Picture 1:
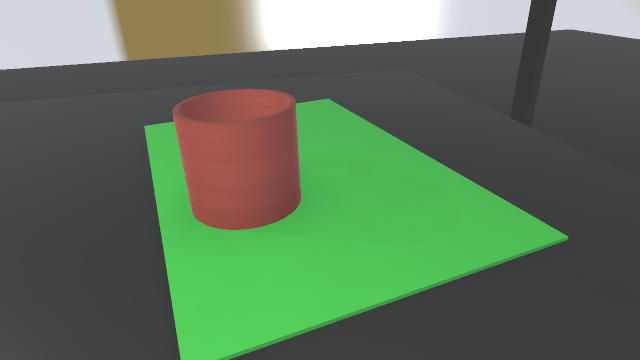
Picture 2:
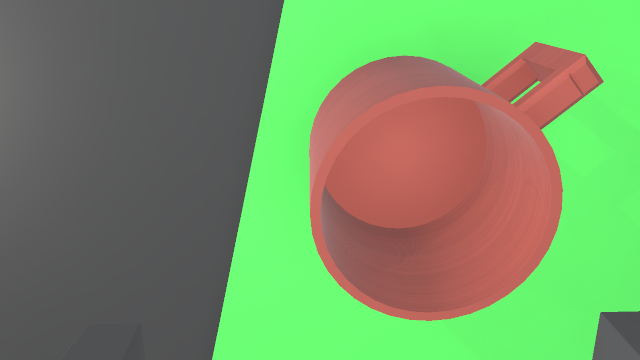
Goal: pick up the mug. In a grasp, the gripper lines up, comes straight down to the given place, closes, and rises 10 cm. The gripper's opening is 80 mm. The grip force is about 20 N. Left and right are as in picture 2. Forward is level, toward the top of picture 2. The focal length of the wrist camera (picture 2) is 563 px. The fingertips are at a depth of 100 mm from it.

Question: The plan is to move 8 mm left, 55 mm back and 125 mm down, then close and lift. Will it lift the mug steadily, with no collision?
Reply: No.
